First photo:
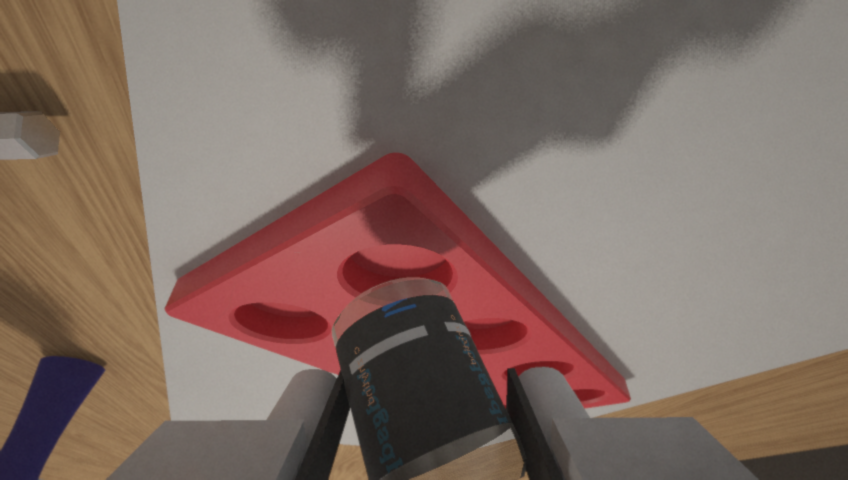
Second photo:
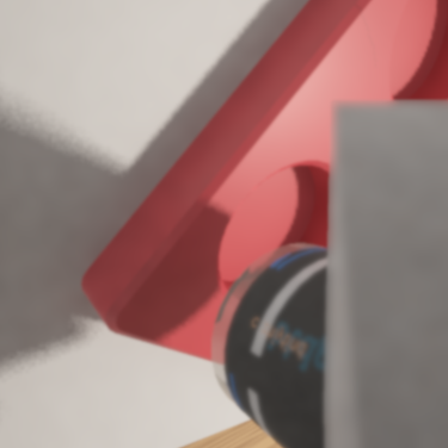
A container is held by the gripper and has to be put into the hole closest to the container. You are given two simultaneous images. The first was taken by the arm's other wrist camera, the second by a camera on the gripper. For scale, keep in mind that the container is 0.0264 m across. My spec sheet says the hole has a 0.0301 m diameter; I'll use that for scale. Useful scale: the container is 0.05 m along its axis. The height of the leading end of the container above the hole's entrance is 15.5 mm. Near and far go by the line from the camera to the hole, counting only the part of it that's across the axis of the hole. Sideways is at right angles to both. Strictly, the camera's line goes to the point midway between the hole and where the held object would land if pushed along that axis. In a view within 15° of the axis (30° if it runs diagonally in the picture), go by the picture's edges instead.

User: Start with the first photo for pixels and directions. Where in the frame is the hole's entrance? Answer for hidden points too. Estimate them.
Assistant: (397, 279)
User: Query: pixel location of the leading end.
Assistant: (390, 308)
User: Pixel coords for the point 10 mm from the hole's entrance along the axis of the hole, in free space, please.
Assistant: (396, 313)
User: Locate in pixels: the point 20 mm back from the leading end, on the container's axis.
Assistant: (422, 397)
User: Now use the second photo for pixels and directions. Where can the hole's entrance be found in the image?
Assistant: (291, 241)
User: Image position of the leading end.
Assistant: (284, 325)
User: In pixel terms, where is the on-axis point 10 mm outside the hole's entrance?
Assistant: (326, 267)
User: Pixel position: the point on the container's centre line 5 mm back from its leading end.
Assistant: (304, 335)
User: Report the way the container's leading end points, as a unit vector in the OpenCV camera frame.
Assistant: [-0.62, -0.15, 0.77]
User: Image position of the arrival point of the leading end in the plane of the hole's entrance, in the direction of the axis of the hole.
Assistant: (229, 274)
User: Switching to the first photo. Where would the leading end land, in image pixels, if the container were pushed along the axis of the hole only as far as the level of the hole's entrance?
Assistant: (393, 250)
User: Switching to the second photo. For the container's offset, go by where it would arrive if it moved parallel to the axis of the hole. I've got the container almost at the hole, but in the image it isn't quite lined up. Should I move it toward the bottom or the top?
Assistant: top
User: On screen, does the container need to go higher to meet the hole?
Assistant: Yes
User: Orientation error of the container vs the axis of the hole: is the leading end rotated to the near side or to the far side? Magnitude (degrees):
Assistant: 18 degrees to the far side
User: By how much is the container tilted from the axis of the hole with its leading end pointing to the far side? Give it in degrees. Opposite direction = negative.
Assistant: +18
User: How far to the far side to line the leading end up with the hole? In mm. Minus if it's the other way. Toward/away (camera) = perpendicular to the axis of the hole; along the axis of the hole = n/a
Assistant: +7.3
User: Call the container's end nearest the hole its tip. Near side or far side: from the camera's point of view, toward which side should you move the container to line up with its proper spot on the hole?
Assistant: Far side
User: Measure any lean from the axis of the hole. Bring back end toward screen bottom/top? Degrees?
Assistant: Toward screen bottom, 11°
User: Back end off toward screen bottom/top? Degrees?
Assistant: Toward screen top, 11°
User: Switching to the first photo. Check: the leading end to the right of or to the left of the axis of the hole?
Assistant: Left
